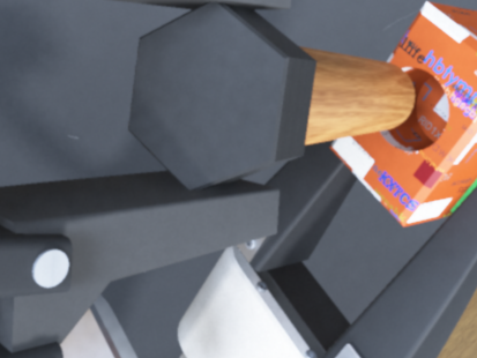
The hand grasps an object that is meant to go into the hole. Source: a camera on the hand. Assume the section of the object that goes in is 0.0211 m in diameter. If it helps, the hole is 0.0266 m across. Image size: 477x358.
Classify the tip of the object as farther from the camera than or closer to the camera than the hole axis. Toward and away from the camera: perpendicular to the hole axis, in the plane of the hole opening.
farther
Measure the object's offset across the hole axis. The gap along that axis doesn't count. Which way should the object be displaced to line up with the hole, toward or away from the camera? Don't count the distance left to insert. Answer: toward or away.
toward
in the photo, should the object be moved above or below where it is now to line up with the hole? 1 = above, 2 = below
2
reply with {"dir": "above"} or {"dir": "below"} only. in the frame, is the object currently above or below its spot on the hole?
{"dir": "above"}
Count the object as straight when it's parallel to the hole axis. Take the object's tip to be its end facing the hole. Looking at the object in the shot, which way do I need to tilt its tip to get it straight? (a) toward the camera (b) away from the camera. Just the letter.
a
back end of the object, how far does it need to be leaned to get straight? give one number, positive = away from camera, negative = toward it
+20°
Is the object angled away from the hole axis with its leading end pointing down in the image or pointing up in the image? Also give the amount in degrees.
0 degrees
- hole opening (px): (409, 109)
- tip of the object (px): (379, 95)
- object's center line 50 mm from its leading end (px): (325, 95)
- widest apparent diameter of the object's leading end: 69 px
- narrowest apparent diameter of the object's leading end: 68 px
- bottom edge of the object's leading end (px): (380, 130)
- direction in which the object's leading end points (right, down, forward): [0.48, 0.01, 0.88]
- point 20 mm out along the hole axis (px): (372, 110)
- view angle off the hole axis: 32 degrees
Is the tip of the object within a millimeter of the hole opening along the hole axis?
no
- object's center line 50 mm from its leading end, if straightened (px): (266, 95)
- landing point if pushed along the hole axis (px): (400, 95)
